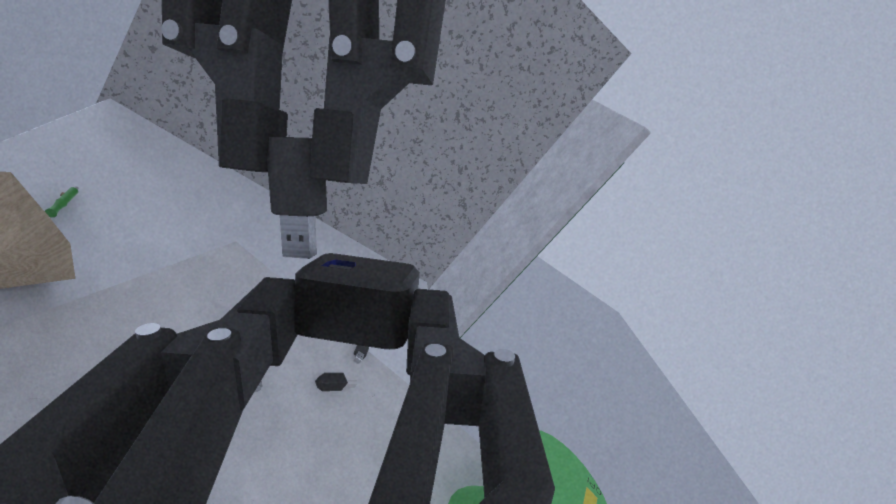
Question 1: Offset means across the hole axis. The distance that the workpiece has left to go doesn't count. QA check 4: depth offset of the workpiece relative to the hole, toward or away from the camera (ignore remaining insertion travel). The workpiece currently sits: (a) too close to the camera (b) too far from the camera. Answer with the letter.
b
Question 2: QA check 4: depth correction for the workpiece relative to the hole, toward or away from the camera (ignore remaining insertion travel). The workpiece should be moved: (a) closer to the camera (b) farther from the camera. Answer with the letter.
a
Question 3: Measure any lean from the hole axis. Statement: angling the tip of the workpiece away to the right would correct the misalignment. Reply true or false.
false
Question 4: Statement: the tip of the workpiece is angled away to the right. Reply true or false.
true
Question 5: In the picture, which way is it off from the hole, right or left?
left
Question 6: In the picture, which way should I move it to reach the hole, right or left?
right
